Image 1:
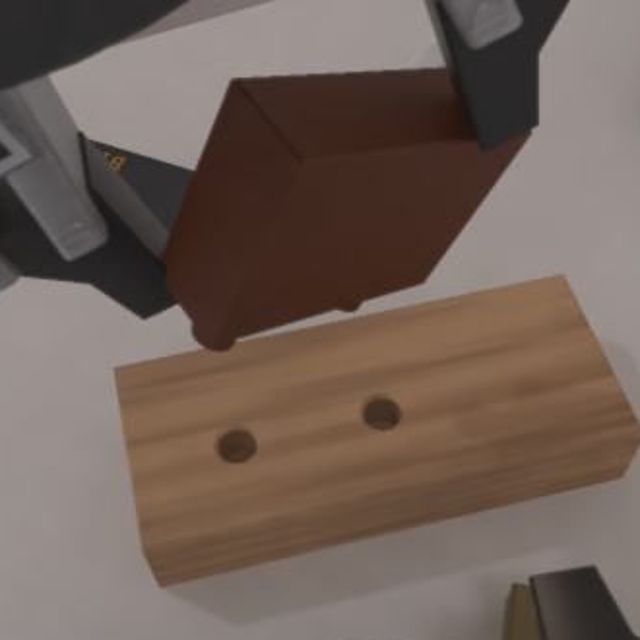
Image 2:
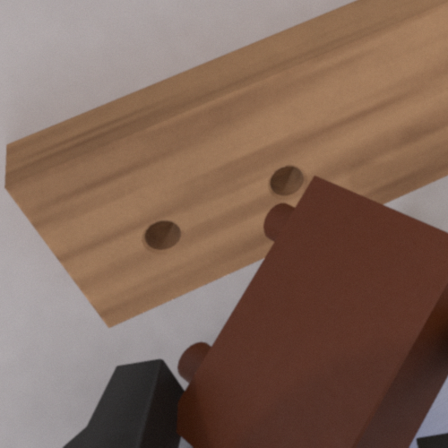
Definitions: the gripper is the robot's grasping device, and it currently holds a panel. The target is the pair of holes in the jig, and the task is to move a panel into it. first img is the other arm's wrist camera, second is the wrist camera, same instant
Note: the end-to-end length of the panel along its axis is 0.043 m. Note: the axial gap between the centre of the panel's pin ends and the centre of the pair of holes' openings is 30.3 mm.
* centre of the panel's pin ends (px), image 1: (280, 316)
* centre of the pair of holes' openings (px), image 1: (310, 428)
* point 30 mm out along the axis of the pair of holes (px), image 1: (303, 333)
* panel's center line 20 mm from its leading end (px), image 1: (329, 231)
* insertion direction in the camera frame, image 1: [0.01, 0.50, 0.86]
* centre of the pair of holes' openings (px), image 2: (226, 209)
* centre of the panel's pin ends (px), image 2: (235, 288)
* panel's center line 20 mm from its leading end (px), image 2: (307, 334)
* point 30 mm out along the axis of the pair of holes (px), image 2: (258, 295)
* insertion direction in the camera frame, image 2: [-0.35, -0.55, 0.76]
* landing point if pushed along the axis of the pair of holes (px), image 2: (206, 200)
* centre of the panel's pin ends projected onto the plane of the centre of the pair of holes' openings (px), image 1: (290, 414)
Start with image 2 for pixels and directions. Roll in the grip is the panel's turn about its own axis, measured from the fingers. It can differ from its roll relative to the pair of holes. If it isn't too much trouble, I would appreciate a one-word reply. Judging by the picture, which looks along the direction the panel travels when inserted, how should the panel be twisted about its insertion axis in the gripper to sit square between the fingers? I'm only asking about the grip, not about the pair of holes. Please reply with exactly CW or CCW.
CW
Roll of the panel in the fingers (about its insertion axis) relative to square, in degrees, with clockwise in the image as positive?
-23°
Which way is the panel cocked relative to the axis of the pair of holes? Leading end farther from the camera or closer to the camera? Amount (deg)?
2° farther
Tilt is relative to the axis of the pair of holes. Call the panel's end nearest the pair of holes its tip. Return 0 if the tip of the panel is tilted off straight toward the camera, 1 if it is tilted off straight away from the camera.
1
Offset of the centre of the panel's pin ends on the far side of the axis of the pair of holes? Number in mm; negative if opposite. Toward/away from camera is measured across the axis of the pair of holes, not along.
-4.0
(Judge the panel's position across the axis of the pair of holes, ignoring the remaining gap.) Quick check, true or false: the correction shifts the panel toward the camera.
False
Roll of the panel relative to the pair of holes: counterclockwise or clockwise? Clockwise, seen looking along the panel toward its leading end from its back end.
counterclockwise
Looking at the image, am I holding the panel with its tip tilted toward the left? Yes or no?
Yes
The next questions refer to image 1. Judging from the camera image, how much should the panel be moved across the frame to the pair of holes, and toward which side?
3.7 mm toward the right
